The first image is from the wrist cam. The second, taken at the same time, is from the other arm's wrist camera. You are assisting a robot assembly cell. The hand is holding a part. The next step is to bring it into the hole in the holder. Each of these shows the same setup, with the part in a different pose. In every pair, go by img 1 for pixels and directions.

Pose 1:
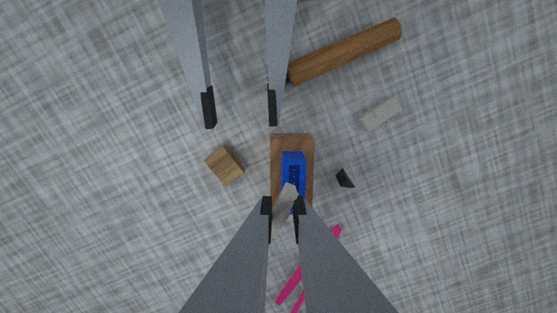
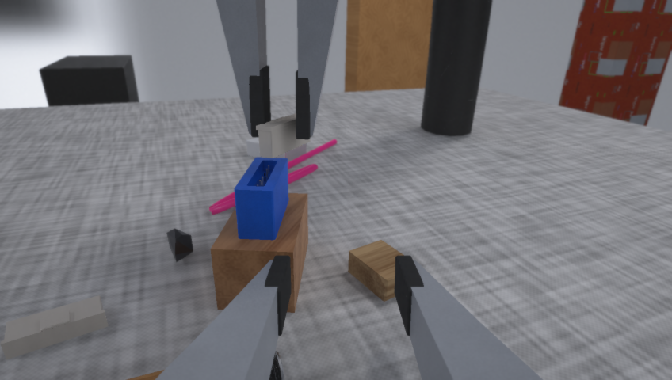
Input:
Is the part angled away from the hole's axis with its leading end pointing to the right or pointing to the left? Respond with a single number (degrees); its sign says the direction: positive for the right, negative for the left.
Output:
-0.9
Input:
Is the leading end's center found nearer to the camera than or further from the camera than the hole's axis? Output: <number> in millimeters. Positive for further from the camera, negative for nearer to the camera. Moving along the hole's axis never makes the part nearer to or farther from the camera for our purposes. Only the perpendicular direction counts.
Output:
8.7
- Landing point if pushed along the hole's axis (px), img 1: [280, 198]

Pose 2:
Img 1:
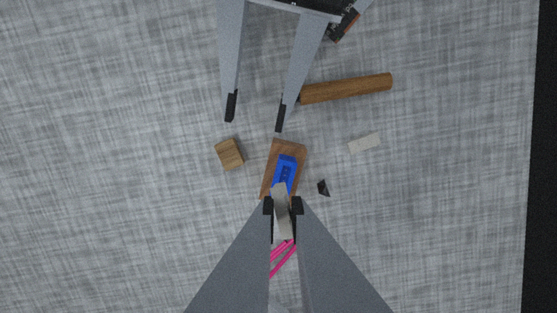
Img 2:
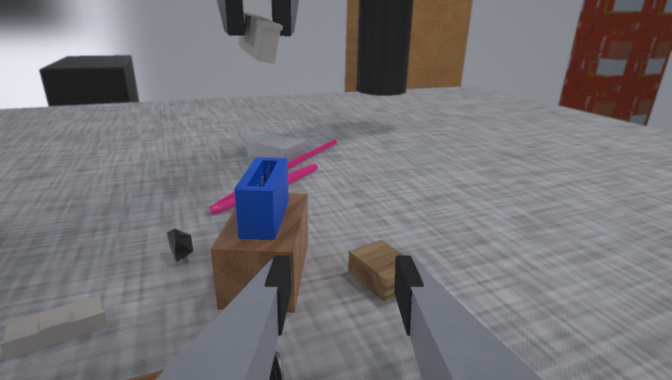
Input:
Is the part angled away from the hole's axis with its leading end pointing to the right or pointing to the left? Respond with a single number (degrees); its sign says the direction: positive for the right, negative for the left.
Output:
11.3
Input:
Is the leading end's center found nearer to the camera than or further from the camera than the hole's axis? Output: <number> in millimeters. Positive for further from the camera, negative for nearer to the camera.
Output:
-3.2
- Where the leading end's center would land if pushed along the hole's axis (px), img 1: [283, 180]

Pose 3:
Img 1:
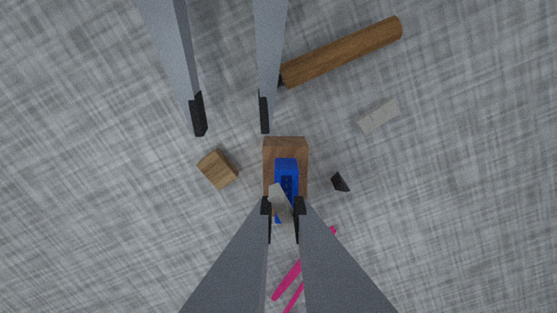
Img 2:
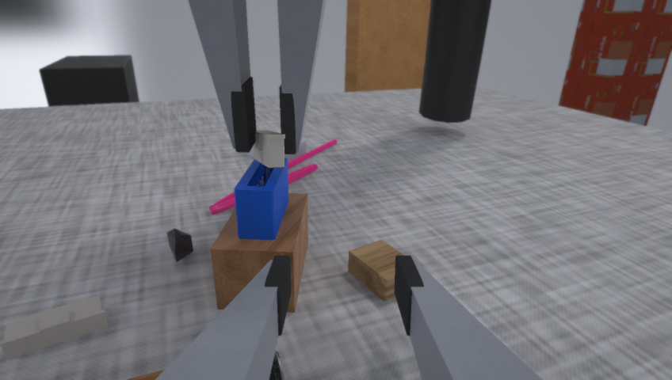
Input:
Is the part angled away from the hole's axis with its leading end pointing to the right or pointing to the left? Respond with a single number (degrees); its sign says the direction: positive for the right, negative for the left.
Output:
-0.4
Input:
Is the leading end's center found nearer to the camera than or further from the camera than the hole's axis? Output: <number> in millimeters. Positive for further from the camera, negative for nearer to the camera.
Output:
0.6
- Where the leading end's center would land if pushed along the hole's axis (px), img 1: [283, 198]

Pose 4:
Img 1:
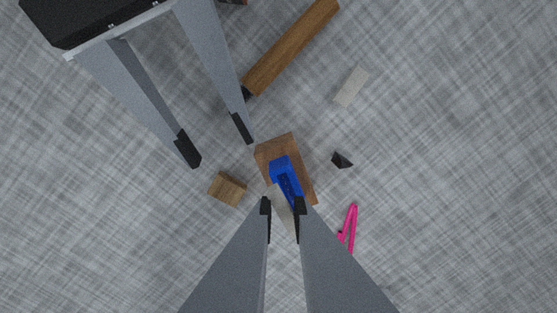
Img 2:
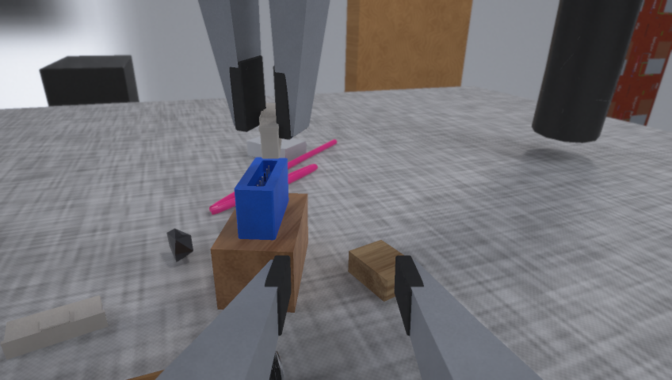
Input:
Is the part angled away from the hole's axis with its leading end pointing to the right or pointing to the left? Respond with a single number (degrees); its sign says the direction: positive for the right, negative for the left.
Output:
1.1
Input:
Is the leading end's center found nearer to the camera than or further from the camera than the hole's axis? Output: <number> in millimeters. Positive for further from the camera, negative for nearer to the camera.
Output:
1.3
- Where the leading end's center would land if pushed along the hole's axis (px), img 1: [282, 195]

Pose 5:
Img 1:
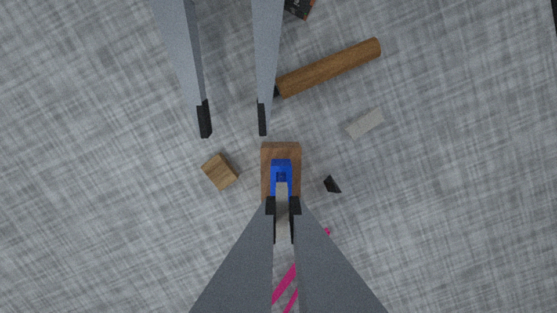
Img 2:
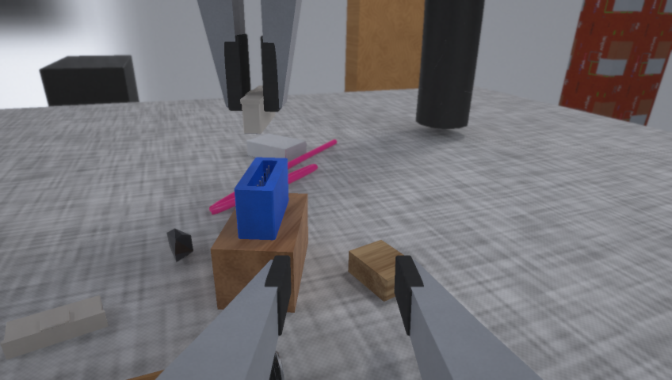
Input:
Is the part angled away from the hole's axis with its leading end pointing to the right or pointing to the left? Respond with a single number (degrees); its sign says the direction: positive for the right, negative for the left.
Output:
0.0
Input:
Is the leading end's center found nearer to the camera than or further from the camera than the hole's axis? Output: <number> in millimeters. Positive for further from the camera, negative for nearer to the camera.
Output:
0.0
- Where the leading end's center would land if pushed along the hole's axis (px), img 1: [281, 192]

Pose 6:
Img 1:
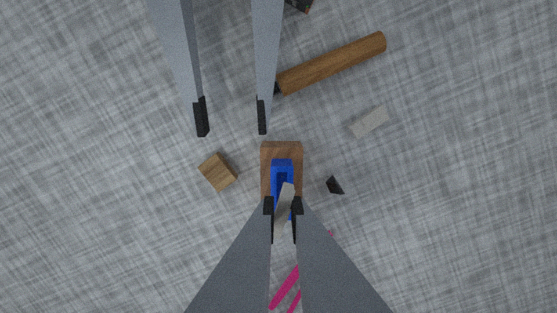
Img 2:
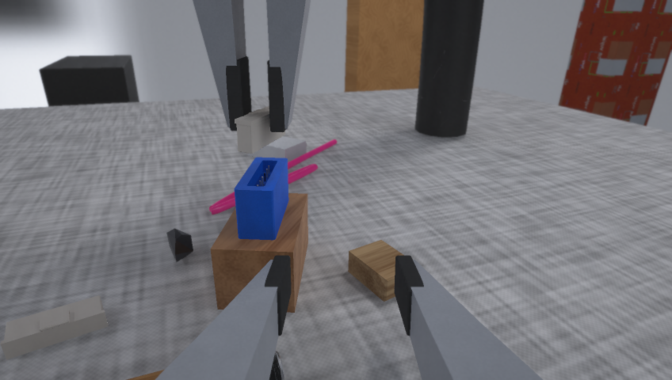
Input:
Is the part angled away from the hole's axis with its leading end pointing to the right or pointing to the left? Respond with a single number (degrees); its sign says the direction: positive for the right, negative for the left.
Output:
1.8
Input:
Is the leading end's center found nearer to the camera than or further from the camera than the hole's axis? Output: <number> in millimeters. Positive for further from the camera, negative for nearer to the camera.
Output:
3.0
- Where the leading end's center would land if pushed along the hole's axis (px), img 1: [281, 197]
